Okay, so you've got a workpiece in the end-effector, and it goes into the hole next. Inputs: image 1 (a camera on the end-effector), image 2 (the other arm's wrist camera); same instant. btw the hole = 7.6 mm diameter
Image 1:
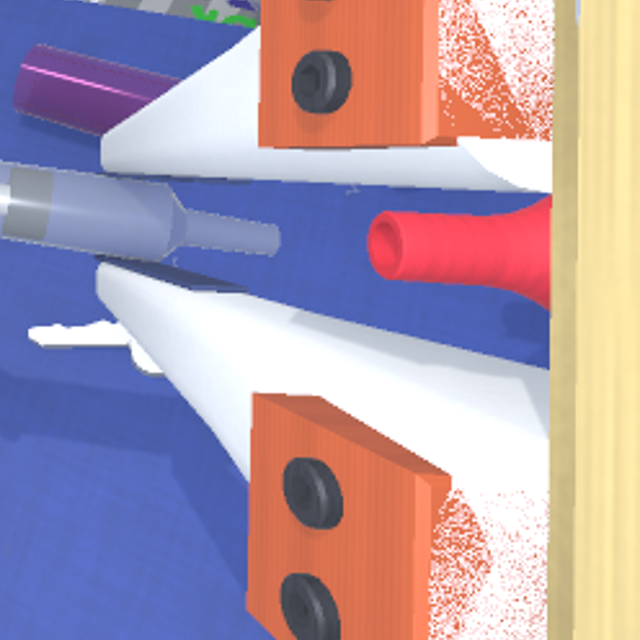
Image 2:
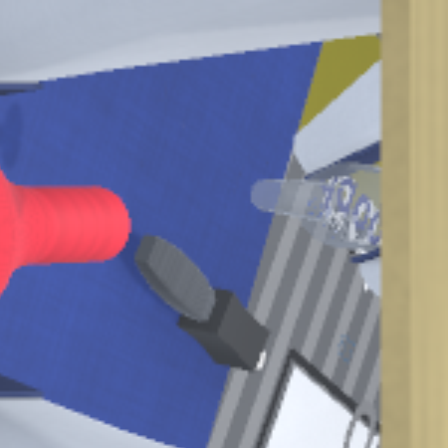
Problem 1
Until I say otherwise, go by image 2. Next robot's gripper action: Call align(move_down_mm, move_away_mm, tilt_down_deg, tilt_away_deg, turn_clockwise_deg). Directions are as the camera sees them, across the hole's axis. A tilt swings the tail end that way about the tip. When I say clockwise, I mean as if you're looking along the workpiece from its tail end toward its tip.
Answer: align(3.7, 10.3, -6, 1, 0)
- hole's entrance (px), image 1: (384, 245)
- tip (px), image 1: (273, 240)
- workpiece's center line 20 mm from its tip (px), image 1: (132, 219)
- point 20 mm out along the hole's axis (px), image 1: (246, 237)
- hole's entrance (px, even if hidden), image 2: (95, 223)
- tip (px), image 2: (267, 194)
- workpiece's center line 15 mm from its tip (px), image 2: (340, 204)
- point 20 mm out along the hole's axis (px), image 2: (193, 221)
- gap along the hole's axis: 20.0 mm
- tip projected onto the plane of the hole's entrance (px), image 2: (165, 195)
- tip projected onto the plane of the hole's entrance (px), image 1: (426, 249)
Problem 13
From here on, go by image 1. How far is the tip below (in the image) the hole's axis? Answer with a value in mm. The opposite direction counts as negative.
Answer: +0.3
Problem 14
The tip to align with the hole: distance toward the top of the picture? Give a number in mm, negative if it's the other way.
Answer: +0.3
